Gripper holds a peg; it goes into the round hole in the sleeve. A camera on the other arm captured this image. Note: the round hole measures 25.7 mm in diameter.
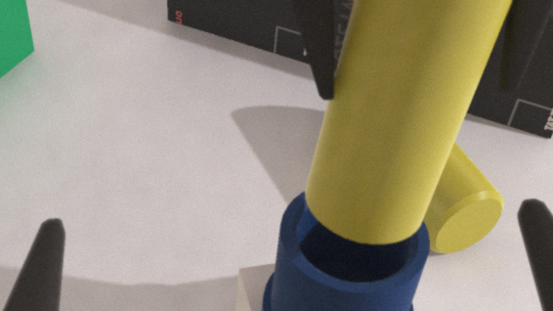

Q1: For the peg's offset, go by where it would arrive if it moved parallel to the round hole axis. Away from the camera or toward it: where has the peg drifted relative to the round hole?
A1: Toward it

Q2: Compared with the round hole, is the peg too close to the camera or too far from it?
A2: Too close

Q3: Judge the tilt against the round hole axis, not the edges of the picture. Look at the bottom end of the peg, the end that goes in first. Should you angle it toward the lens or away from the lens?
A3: away

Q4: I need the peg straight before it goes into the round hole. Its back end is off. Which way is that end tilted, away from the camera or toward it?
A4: Away from the camera.

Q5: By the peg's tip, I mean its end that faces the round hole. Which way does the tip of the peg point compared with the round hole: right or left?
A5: Left

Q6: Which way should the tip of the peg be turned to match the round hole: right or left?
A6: Right

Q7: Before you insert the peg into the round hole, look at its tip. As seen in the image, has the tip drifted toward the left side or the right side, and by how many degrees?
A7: The left side, 4 degrees
